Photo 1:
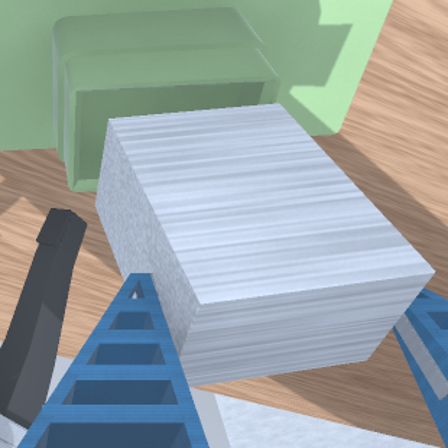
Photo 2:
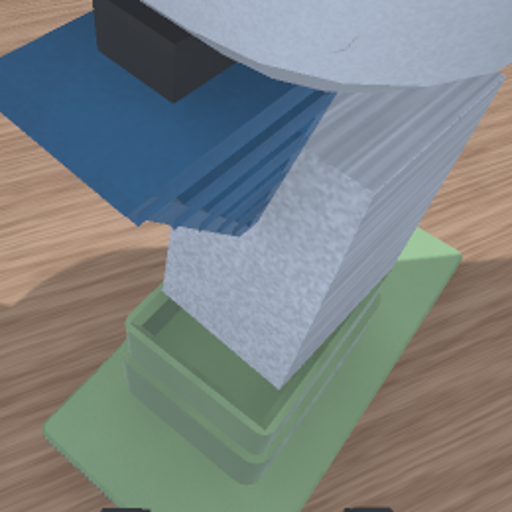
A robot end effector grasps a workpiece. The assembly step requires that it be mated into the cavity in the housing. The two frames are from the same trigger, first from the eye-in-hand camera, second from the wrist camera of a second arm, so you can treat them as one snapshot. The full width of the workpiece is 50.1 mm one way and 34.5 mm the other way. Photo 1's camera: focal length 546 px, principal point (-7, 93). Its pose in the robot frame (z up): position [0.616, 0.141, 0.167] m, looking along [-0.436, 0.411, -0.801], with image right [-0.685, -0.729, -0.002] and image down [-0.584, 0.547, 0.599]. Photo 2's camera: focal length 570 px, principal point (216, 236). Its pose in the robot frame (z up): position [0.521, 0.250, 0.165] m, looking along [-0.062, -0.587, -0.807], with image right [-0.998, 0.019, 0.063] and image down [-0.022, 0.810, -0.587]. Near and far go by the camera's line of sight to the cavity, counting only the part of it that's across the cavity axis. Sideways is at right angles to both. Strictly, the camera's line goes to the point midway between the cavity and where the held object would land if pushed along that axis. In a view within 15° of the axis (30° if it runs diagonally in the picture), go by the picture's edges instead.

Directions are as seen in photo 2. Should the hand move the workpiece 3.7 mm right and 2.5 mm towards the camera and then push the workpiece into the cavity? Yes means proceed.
No. That move goes the wrong way. Swing the workpiece's back end 3 deg left and 8 deg towards the camera, pivoting on its leading end. Roll it 4 deg counterclockwise, as seen from its back end. Shift the workpiece 3.7 mm left and 2.5 mm towards the camera. Then guide it straight in.
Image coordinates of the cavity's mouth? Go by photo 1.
(166, 138)
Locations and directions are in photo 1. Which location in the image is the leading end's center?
(182, 156)
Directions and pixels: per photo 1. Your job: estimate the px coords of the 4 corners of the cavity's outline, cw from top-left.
(82, 96), (267, 86), (241, 177), (79, 184)
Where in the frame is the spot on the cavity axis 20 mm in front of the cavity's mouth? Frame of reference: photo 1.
(185, 187)
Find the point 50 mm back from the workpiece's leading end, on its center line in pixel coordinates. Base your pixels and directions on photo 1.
(275, 307)
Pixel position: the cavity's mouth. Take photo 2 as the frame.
(264, 293)
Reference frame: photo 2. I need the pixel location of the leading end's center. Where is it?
(284, 278)
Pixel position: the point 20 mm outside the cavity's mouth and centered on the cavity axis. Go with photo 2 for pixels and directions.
(276, 247)
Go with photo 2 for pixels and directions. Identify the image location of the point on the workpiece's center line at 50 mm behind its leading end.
(349, 108)
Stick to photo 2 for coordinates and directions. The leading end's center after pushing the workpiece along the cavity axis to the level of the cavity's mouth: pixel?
(281, 289)
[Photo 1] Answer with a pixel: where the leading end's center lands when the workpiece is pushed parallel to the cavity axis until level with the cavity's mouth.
(178, 144)
